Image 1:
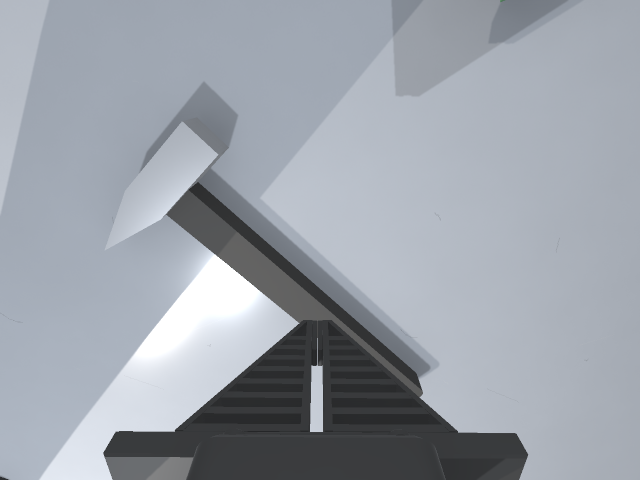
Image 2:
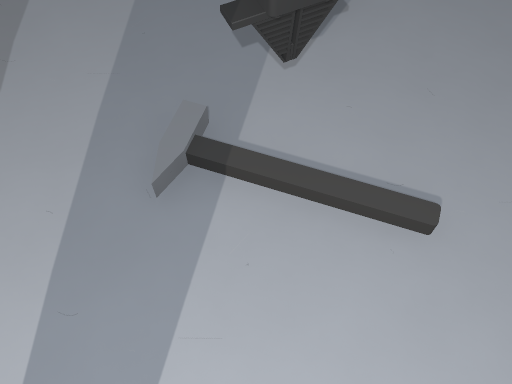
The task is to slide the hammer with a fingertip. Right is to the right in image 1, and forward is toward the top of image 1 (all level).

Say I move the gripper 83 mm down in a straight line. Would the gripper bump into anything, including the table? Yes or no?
No
